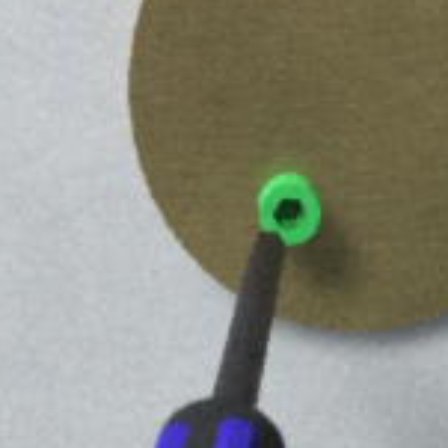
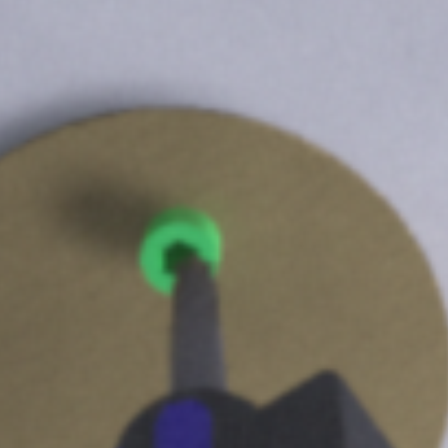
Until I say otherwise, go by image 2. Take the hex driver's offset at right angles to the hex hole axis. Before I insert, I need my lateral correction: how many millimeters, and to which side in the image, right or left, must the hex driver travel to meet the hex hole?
2.4 mm, left
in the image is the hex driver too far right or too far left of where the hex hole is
too far right
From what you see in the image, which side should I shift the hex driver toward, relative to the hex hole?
The left
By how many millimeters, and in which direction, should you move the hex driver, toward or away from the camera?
4.1 mm away from the camera
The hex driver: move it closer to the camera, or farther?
Farther
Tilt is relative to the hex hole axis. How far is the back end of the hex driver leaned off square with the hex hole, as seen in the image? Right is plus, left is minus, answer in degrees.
2°
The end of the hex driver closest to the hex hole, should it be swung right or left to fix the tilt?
It should be swung right.
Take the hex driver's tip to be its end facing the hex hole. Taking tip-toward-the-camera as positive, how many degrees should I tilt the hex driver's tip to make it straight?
6 degrees
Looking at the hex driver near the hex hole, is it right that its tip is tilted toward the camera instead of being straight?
No
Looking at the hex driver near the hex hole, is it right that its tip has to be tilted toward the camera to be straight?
Yes
